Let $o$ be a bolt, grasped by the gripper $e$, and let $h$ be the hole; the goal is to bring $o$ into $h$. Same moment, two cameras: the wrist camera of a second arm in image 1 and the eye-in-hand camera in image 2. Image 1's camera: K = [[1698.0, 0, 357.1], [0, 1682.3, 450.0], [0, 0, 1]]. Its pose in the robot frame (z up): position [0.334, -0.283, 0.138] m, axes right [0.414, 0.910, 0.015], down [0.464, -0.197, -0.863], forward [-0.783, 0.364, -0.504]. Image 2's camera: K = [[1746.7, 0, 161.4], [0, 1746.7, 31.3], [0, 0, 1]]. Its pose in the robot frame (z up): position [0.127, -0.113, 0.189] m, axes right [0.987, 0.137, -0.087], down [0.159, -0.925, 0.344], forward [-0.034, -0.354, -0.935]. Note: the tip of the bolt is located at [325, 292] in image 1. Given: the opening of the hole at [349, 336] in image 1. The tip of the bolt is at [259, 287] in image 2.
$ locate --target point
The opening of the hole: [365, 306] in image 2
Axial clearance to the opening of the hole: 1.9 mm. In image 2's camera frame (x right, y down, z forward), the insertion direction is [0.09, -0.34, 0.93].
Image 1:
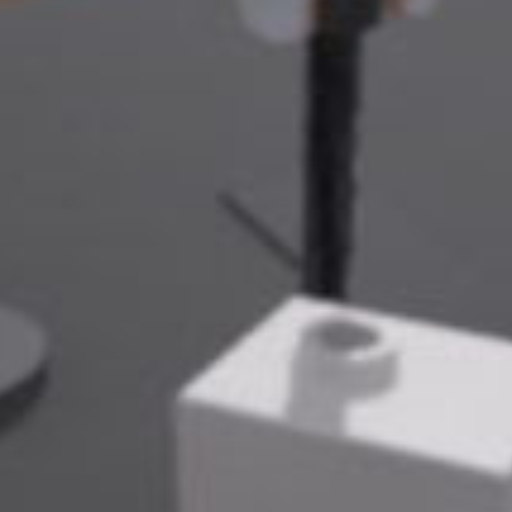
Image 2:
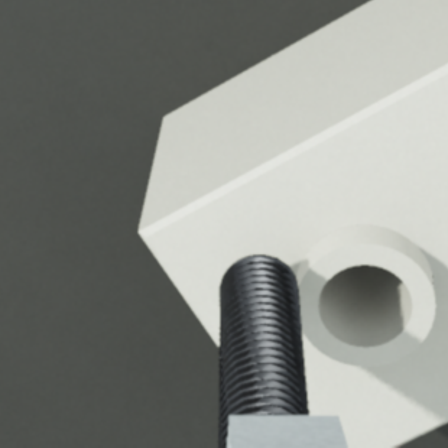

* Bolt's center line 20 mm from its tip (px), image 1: [329, 160]
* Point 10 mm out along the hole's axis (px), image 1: [349, 270]
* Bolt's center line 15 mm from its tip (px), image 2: [262, 368]
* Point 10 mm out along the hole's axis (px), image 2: [367, 358]
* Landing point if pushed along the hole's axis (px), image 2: [259, 278]
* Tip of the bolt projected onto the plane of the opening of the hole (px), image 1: [325, 304]
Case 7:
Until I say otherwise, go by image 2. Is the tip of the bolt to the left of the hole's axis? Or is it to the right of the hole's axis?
Left
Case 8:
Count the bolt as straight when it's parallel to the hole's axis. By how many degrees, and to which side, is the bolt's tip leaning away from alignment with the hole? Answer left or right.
3.1 degrees, left
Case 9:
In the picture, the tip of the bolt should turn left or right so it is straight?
right
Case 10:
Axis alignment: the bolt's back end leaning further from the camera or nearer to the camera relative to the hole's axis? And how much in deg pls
Further, 0.3°
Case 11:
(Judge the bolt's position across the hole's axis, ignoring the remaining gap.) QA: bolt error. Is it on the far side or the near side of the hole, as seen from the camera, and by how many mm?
Near side, 3 mm
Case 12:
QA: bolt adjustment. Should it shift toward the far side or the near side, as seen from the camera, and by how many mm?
Far side, 3 mm
